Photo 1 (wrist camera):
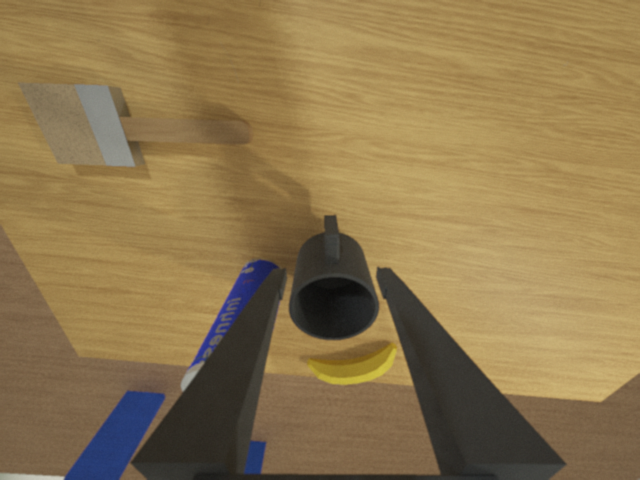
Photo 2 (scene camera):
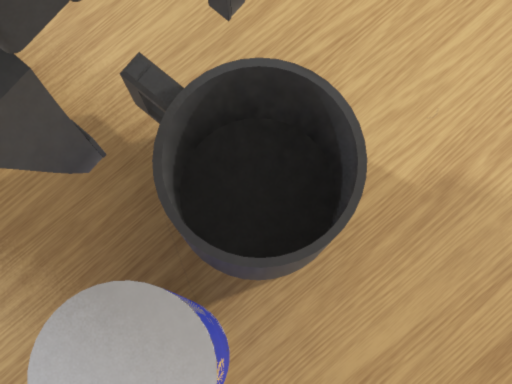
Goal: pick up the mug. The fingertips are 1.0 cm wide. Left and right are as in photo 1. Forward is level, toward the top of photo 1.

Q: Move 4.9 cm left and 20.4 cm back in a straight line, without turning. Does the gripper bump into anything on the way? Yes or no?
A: Yes
